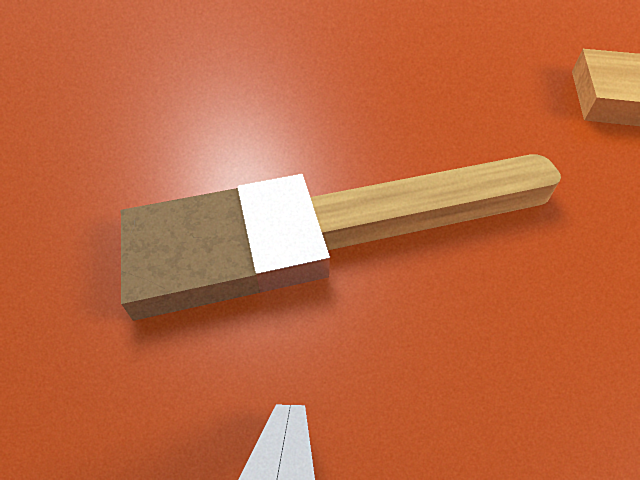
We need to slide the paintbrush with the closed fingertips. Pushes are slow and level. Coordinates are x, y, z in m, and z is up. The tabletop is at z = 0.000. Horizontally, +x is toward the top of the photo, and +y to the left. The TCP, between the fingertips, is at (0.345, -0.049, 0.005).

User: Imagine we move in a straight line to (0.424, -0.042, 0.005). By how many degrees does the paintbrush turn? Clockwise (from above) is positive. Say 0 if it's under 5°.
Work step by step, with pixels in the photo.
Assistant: The push goes from (290, 420) to (280, 214).
In the photo, it goes mostly up.
The center of mass is at (314, 224).
The push's line passes left of the center of mass.
Pushing up, left of the center of mass, turns it clockwise.
Answer: 18

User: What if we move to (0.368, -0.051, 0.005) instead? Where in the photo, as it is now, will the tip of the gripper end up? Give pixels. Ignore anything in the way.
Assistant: (300, 346)

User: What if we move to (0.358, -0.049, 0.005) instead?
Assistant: (292, 376)
